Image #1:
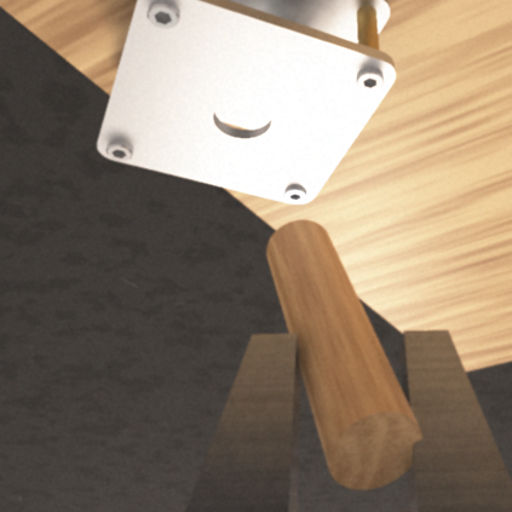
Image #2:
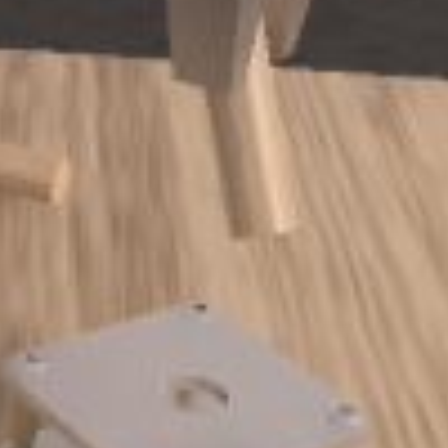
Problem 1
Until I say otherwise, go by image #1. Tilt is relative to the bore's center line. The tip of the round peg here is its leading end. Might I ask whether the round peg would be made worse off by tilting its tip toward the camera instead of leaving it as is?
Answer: No
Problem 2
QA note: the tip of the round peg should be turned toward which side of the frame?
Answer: Right
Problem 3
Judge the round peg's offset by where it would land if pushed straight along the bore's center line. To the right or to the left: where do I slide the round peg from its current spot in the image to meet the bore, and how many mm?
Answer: To the left, 15 mm
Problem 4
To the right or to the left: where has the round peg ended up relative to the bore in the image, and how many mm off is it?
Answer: To the right, 15 mm
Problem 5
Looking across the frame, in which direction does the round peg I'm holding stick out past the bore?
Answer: To the right.
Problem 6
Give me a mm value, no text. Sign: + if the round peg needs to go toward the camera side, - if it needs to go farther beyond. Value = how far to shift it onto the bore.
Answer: 2
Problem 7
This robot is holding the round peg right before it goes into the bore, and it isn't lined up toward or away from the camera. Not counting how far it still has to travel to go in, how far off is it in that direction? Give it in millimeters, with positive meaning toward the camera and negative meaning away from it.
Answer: -2 mm
